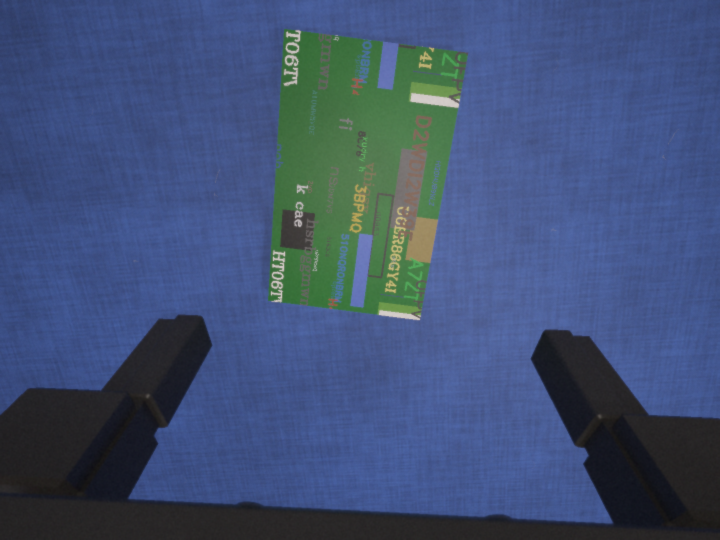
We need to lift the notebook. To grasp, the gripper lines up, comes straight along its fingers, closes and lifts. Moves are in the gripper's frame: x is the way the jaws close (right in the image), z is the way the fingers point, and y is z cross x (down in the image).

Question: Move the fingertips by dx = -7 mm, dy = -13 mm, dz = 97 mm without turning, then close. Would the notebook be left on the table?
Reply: No

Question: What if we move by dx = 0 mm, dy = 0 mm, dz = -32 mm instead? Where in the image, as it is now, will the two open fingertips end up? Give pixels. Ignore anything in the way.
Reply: (148, 432) and (596, 454)

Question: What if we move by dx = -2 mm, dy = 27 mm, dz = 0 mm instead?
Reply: (221, 387) and (504, 399)

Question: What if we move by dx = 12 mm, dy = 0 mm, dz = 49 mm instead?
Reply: (284, 249) and (515, 258)
